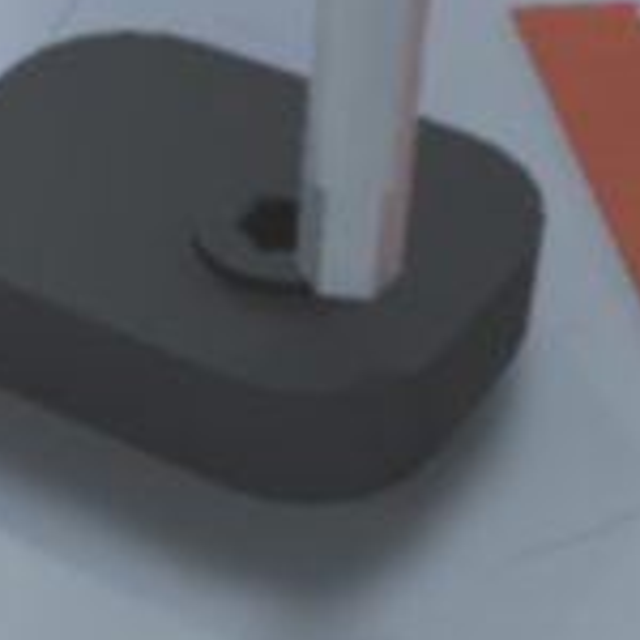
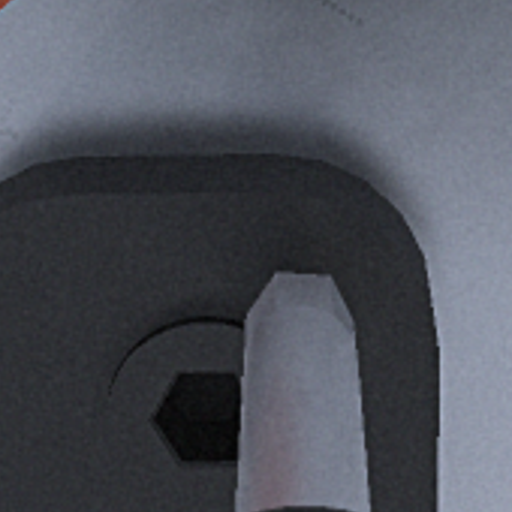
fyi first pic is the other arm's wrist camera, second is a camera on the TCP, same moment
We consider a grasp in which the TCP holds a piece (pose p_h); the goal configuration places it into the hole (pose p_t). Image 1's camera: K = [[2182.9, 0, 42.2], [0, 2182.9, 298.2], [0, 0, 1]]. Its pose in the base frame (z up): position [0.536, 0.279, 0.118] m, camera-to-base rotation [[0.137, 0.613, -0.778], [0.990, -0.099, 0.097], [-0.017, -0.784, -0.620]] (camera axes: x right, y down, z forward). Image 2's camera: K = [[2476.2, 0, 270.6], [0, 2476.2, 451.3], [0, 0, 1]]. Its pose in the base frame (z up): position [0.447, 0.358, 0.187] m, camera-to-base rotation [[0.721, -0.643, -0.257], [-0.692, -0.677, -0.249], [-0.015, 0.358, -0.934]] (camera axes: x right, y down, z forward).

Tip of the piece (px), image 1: x=347, y=273
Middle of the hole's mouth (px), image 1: x=287, y=223
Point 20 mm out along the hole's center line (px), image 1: x=301, y=8
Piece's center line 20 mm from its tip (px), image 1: x=368, y=49
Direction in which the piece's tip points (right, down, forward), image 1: [0.01, 0.78, 0.63]
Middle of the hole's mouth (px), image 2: x=207, y=419
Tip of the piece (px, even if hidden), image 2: x=300, y=316
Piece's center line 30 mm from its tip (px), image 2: x=302, y=463
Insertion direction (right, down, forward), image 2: [0.01, -0.36, 0.93]
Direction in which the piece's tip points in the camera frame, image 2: [0.01, -0.35, 0.94]
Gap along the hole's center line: 3 mm
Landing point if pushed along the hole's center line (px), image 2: x=300, y=302
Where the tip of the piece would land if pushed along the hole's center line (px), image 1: x=344, y=307
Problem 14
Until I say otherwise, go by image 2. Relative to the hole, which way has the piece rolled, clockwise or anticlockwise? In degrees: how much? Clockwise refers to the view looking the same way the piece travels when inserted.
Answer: Clockwise, 5°
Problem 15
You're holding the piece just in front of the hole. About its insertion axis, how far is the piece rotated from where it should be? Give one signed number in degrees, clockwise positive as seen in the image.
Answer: +5°
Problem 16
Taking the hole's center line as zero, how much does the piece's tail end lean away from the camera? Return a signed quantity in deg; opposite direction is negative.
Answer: -1
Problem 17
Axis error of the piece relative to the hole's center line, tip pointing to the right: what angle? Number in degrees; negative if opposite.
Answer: 0
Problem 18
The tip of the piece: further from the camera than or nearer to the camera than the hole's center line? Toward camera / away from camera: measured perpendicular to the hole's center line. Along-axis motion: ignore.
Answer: Nearer
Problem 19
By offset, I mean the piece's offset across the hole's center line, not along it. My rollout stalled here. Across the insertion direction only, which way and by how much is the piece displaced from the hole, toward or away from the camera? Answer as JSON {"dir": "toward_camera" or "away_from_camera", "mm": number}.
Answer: {"dir": "toward_camera", "mm": 10}
